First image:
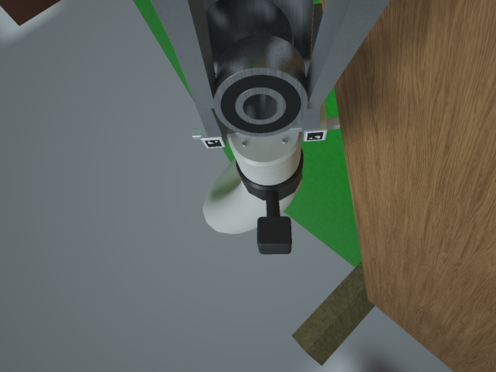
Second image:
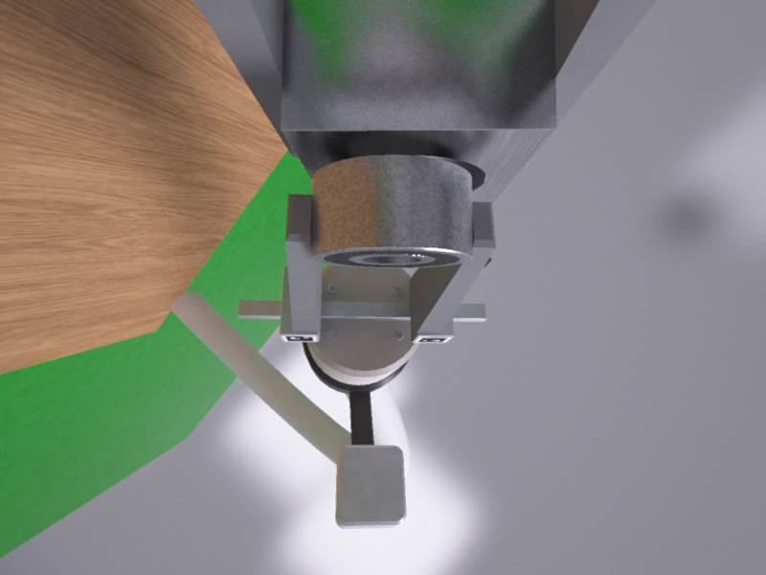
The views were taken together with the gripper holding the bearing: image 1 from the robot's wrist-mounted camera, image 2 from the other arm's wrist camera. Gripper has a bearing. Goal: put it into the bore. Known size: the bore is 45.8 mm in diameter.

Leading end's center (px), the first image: (260, 75)
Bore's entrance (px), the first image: (244, 45)
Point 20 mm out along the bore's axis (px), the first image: (243, 74)
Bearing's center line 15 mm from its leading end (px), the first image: (260, 96)
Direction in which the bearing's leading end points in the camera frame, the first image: [0.02, -0.88, 0.48]
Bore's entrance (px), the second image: (411, 182)
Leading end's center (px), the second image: (391, 183)
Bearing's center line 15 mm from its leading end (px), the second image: (391, 235)
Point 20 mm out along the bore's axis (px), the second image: (411, 244)
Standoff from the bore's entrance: 4.8 mm
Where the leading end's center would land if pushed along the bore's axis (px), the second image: (392, 166)
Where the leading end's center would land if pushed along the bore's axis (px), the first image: (260, 69)
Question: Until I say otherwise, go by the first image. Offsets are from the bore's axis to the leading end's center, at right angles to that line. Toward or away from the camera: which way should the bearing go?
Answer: Toward the camera
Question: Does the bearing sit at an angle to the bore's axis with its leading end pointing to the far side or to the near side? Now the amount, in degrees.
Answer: 0 deg
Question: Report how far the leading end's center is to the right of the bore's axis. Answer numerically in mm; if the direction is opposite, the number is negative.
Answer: 8.1
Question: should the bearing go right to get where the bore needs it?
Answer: no
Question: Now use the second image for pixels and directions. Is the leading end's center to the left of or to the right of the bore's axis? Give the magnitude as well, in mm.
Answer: 6.0 mm left
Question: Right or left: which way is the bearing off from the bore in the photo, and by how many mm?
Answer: Left, 6.0 mm
